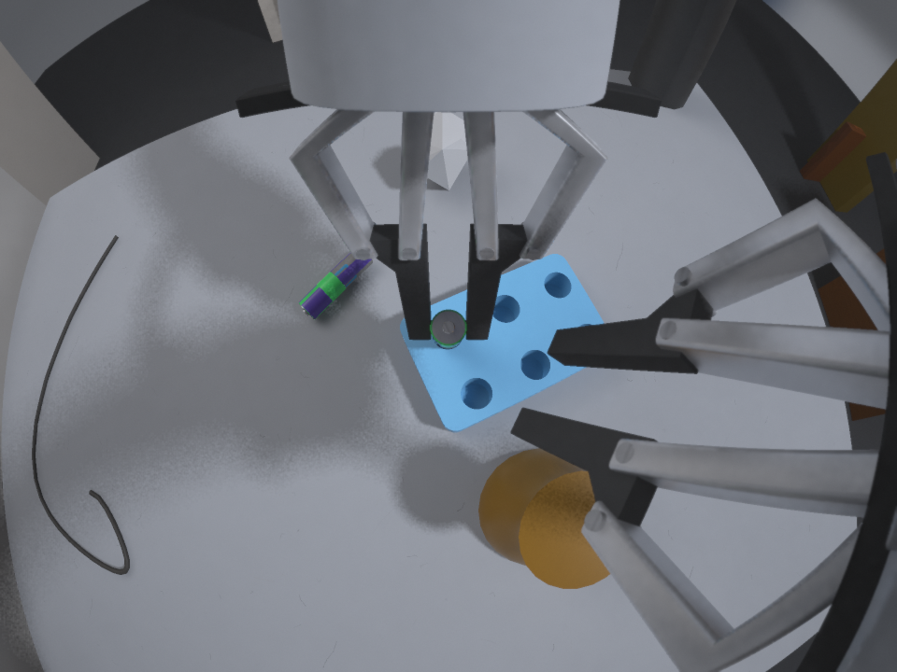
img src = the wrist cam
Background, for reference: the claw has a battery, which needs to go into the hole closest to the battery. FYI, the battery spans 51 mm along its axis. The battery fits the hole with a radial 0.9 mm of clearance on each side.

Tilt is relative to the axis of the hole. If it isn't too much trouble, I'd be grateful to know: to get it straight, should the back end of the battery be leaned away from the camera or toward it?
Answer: Away
